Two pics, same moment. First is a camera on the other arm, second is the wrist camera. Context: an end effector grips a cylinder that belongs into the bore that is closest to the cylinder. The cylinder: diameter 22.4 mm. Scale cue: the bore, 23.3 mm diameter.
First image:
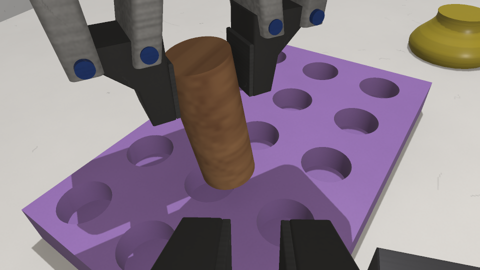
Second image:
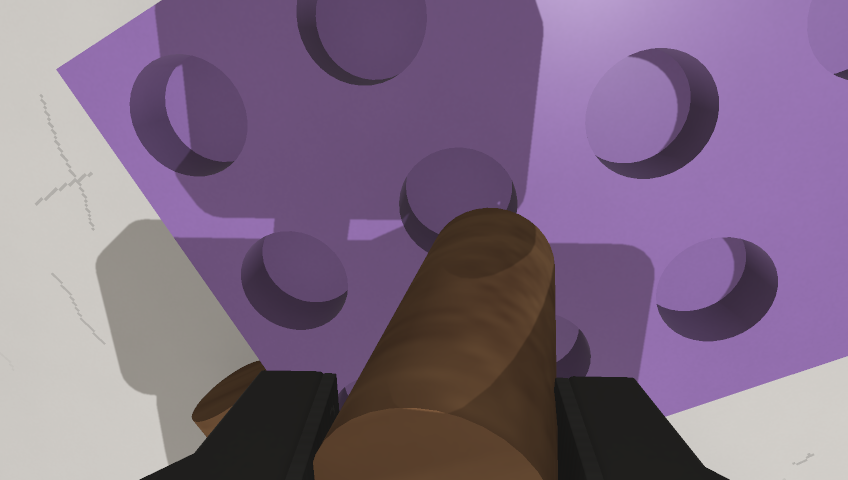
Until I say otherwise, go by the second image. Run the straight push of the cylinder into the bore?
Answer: Not yet. Tilt the cylinder's rear end 8 deg to the right, pivoting on its tip. Move the cylinder 5.9 mm to the left and 7.9 mm toward the viewer. Then guide it straight in.
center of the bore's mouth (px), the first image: [210, 181]
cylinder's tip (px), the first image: [228, 168]
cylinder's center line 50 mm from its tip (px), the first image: [199, 67]
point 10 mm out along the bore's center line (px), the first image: [207, 166]
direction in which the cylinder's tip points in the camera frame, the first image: [0.16, 0.70, 0.69]
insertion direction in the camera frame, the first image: [0.03, 0.76, 0.65]
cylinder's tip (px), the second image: [491, 266]
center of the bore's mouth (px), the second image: [457, 206]
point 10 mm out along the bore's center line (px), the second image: [456, 222]
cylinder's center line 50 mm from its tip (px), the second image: [438, 472]
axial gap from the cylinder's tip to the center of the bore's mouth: 12.3 mm
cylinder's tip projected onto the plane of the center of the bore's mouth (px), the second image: [488, 242]
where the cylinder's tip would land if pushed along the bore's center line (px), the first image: [230, 187]
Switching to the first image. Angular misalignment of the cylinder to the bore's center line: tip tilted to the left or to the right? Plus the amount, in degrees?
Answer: right, 8 deg
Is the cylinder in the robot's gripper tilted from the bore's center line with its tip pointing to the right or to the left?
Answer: right
